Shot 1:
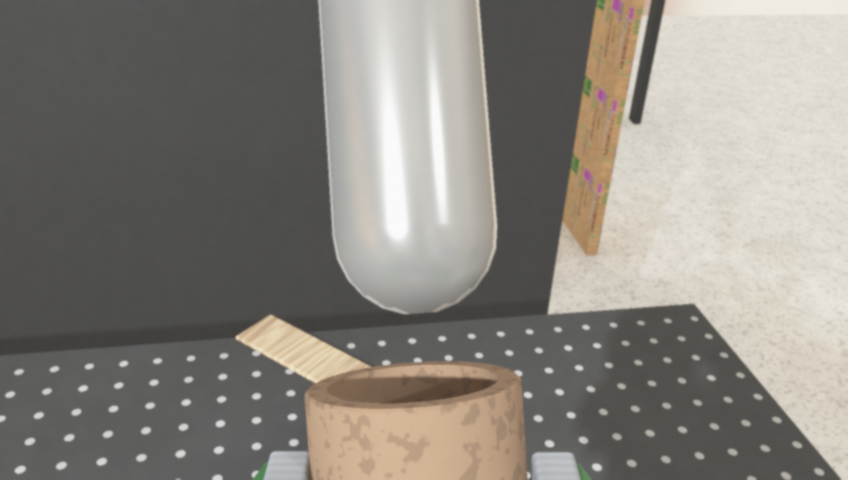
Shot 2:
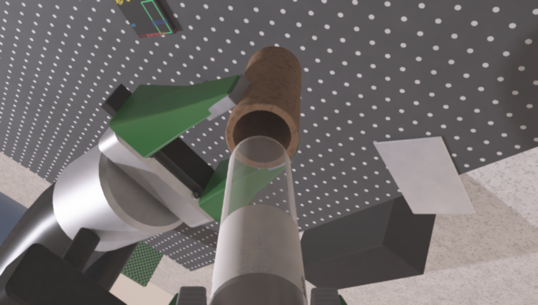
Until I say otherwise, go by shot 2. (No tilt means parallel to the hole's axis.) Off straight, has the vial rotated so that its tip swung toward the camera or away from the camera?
Away from the camera

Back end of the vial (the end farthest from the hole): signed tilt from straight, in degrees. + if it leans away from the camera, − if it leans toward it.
-5.2°

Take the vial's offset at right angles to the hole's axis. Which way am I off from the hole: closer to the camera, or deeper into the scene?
Deeper into the scene.

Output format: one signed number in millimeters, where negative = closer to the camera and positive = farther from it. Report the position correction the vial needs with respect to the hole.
-2.5

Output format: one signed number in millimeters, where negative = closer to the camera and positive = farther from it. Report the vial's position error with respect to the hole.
2.5

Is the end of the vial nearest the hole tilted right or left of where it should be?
left

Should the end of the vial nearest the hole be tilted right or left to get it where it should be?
right
